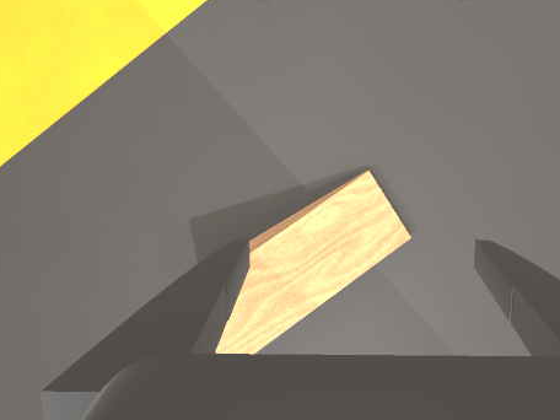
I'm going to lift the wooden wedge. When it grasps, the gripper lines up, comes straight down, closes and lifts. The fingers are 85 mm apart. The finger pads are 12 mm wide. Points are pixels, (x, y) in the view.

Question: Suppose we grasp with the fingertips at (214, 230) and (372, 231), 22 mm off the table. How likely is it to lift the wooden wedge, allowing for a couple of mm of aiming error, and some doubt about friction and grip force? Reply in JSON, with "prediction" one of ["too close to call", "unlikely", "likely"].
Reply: {"prediction": "unlikely"}
